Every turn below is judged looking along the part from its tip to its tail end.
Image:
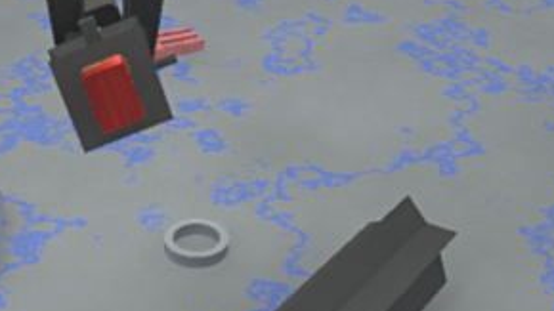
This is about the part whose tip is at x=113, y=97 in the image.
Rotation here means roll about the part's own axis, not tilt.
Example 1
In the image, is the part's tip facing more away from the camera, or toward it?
Toward

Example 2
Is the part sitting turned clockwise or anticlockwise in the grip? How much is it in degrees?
18° anticlockwise
